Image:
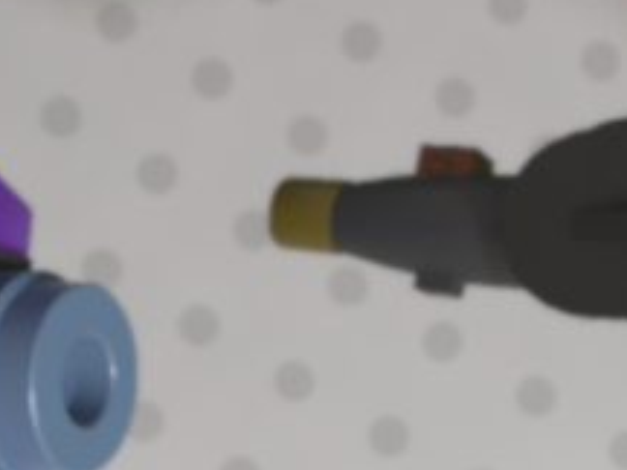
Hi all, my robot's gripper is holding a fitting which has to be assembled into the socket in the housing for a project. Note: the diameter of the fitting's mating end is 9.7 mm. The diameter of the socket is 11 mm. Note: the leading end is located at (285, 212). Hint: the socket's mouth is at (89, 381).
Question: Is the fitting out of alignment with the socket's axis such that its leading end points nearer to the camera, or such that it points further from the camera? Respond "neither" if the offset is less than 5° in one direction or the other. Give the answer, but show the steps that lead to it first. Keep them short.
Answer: Leading end at (285, 212)
20 mm back along its center line: (428, 225)
If it were straight, that would be at (432, 209)
The difference has a component of 2.8 px nearer to the camera
At about 2.7 px/mm, that's 2.8 / 2.7 = 1.0 mm
Its tail end leans asin(1.0 / 20) = 3° that way, so its leading end points further from the camera
So: neither
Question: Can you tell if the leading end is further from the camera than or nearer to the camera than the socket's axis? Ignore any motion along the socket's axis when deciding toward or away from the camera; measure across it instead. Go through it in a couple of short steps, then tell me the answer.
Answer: Leading end at (285, 212), socket at (89, 381)
Gap along the axis ≈ 11.5 mm
Pushed straight in, it lands at (208, 214)
Its miss has a component of 115.4 px further from the camera
Scale that way ≈ 3.96 px/mm
Offset = 115.4 / 3.96 = 29.1 mm
So: Further
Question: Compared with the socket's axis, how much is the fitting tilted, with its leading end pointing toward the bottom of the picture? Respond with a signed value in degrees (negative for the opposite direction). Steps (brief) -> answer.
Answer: Leading end at (285, 212)
20 mm back along its center line: (428, 225)
If it were straight, that would be at (432, 209)
The difference has a component of 16.2 px toward the bottom of the picture
At about 8.21 px/mm, that's 16.2 / 8.21 = 2.0 mm
Its tail end leans asin(2.0 / 20) = 6° that way, so its leading end points toward the top of the picture
So: -6
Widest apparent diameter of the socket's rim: 91 px
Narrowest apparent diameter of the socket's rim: 50 px
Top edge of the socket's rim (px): (89, 335)
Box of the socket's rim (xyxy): [63, 335, 113, 426]
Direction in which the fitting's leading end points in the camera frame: [-0.81, -0.19, 0.56]
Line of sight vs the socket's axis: 57°
